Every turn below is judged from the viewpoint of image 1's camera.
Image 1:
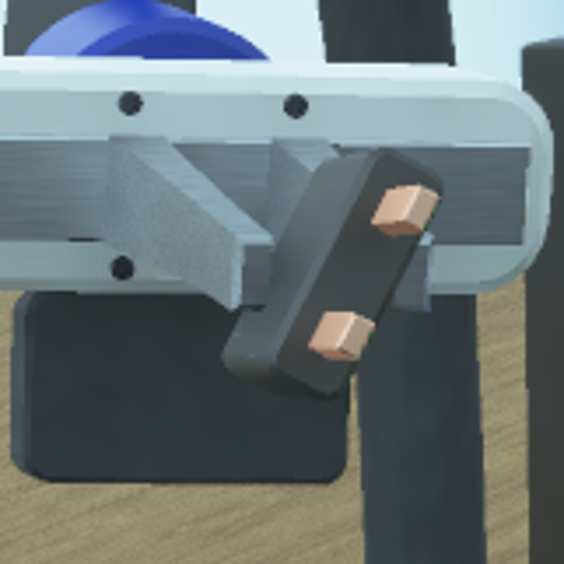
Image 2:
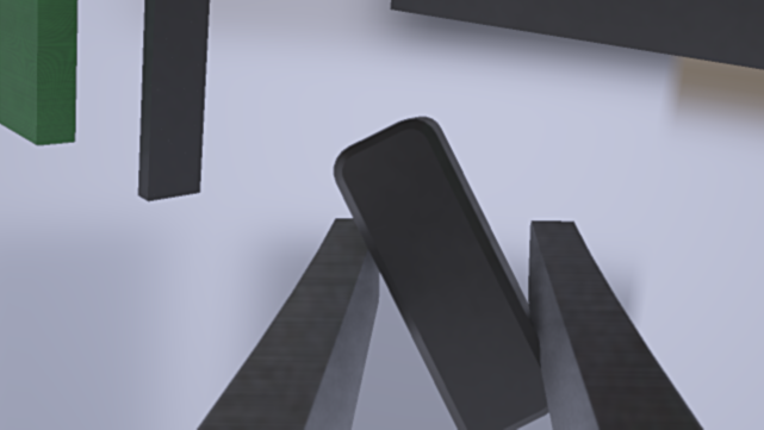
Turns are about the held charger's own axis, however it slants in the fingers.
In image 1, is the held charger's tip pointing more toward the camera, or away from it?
toward
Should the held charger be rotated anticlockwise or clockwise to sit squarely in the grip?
anticlockwise
